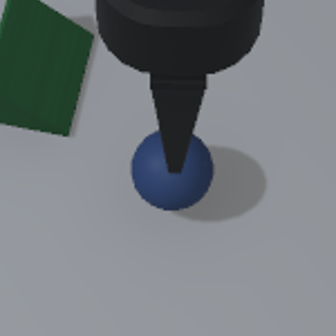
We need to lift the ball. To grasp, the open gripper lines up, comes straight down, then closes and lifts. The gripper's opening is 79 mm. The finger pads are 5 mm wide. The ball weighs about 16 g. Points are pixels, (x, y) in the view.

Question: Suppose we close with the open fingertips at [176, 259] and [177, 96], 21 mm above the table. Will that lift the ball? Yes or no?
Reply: Yes
